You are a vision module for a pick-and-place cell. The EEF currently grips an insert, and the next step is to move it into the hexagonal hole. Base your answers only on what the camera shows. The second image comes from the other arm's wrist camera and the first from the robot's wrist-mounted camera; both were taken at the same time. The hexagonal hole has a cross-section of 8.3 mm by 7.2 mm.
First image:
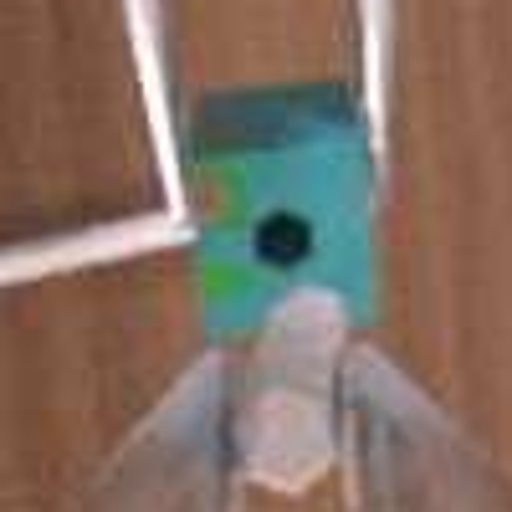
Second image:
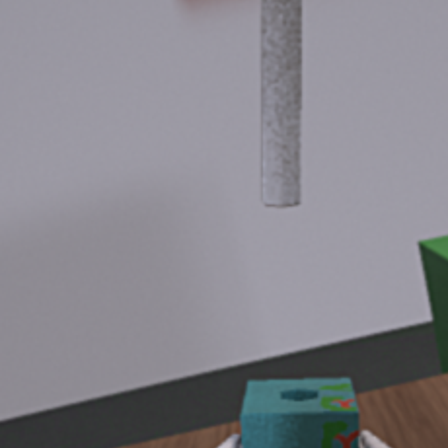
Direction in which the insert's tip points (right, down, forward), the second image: [0.00, 0.89, 0.45]
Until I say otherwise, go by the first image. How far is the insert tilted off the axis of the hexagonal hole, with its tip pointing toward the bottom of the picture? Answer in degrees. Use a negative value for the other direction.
9.9
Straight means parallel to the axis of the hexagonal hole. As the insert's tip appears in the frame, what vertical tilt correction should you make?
Tip tilted up
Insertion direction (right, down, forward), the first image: [0.03, -0.21, 0.98]
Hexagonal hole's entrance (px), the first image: (283,241)
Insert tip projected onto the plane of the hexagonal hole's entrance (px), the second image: (287,394)
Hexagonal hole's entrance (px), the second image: (299,394)
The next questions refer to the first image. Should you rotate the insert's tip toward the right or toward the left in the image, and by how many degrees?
Toward the left, 2.6°
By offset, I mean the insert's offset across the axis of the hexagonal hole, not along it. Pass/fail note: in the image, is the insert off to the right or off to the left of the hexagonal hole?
Off to the right
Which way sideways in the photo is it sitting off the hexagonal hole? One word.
right
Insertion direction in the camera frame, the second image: [0.03, 0.96, 0.28]
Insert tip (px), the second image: (281,203)
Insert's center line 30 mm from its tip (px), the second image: (280,43)
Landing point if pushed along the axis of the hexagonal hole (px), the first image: (303,239)
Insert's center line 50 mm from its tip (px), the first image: (296,380)
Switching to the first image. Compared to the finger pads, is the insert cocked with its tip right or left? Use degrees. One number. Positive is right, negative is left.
2.1
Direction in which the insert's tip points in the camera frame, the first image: [0.07, -0.04, 1.00]
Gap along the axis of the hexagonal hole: 37.3 mm
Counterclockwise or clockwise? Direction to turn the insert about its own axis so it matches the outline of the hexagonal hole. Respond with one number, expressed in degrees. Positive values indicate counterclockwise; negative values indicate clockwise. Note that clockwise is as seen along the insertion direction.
-6.3
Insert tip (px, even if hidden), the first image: (310,321)
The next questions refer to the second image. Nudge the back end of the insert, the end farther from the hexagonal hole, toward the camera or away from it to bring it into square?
Away from it
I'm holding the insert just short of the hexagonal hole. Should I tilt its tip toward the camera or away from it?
Toward the camera.
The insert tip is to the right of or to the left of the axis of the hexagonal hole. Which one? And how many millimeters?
Left, 2.4 mm
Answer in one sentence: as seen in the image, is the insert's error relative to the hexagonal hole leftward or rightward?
Its error is leftward.
